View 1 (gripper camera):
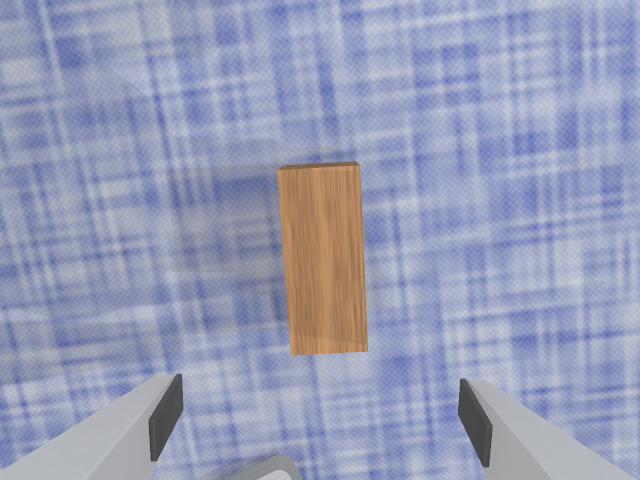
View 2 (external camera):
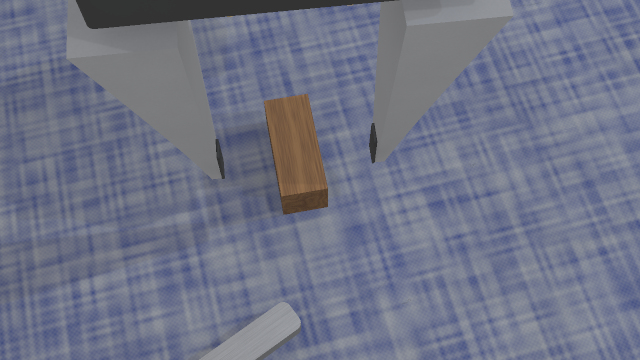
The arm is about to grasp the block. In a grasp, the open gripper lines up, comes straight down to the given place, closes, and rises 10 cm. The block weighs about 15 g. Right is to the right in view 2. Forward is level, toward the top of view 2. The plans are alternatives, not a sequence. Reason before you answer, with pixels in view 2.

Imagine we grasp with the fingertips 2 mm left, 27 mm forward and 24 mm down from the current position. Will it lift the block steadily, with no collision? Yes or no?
Open fingertips: (228, 140) and (361, 127)
Their height above the table: 25 mm
Way in: clear.
Between the pads: nothing. They close 3 mm short of it.
Answer: No

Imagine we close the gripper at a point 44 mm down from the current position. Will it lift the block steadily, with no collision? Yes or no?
Open fingertips: (234, 210) and (365, 196)
Their height above the table: 4 mm
Way in: clear.
The fingers overlap it by 17 mm from their tips.
Width at the pads: 21 mm
Once gripped, the pads press on it head-on.
Weight: about 15 g
Center of mass: (295, 153), 24 mm horizontally from the middle of where it's gripped
The pads can hold that.
Answer: Yes

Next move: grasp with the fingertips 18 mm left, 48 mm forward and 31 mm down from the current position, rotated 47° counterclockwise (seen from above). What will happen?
Open fingertips: (223, 150) and (303, 61)
Their height above the table: 17 mm
Way in: clear.
The fingers overlap it by 4 mm from their tips.
They meet a corner or a slope.
That's too steep for friction to hold.
Answer: It slips out as the fingers close.

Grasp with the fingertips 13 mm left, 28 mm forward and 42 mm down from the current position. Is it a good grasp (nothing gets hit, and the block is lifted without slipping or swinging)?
Open fingertips: (211, 157) and (338, 144)
Their height above the table: 6 mm
Way in: clear.
The fingers overlap it by 15 mm from their tips.
Width at the pads: 22 mm
Once gripped, the pads press on it about 5° from head-on.
Weight: about 15 g
Center of mass: (295, 153), 5 mm horizontally from the middle of where it's gripped
The pads can hold that.
Answer: Yes

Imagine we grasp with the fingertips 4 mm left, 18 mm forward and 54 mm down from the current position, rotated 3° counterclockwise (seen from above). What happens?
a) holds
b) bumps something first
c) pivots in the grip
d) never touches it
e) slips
Open fingertips: (230, 187) and (354, 168)
Their height above the table: -6 mm
Way in: a finger hits the table at (357, 171).
Answer: b

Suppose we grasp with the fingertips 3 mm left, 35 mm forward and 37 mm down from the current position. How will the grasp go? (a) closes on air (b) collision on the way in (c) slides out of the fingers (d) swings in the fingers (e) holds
Open fingertips: (230, 140) and (358, 127)
Their height above the table: 11 mm
Way in: clear.
The fingers overlap it by 10 mm from their tips.
Width at the pads: 21 mm
Once gripped, the pads press on it head-on.
Weight: about 15 g
Center of mass: (295, 153), 11 mm horizontally from the middle of where it's gripped
The pads can hold that.
Answer: e
